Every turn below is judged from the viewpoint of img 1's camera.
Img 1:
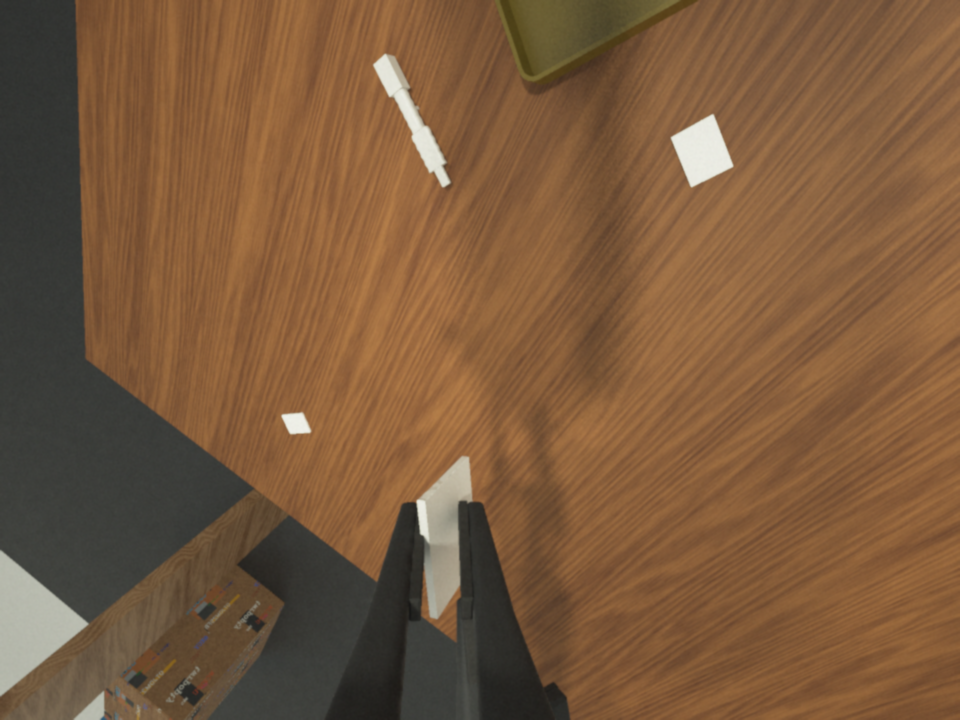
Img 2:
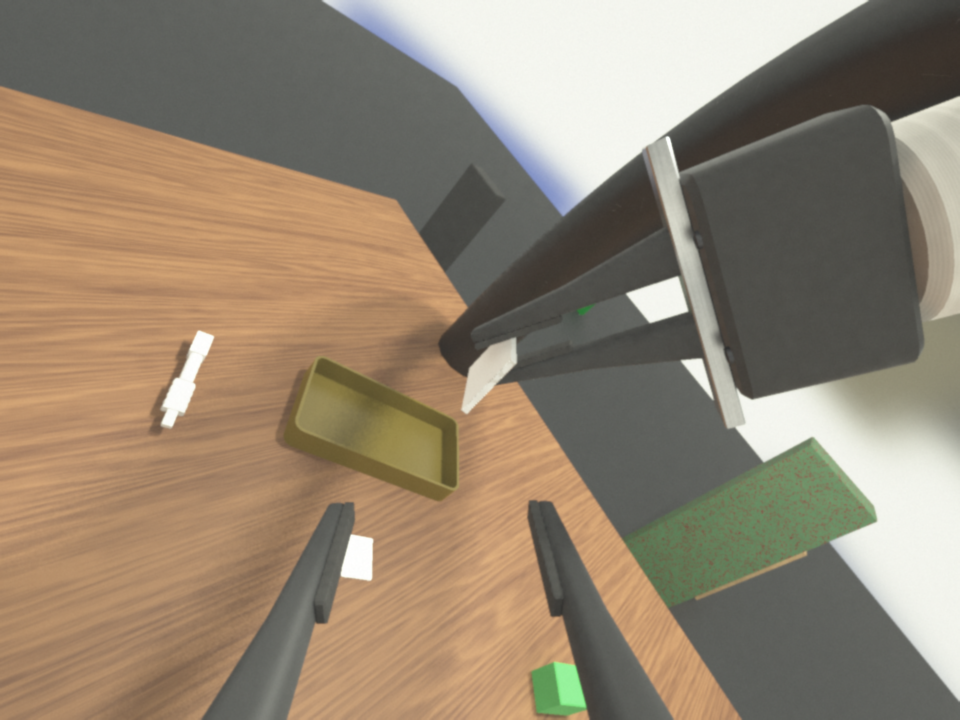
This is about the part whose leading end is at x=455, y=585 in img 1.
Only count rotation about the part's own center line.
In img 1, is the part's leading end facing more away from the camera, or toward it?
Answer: Away

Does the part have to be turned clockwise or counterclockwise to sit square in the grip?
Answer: Counterclockwise
